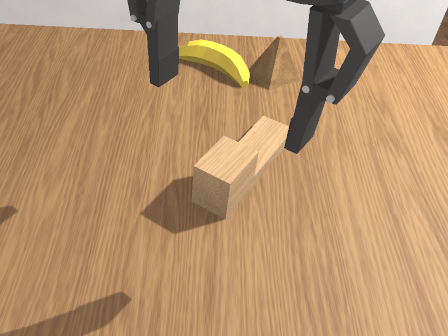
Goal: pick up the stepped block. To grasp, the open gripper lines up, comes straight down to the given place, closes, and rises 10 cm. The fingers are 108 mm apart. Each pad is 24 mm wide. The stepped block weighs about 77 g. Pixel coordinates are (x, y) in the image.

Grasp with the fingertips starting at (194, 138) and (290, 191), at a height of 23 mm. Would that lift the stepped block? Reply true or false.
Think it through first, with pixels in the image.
Way in: clear.
The fingers overlap it by 23 mm from their tips.
Width at the pads: 36 mm
Once gripped, the pads press on it head-on.
Weight: about 77 g
Center of mass: (236, 166), 2 mm horizontally from the middle of where it's gripped
The pads can hold that.
Answer: true
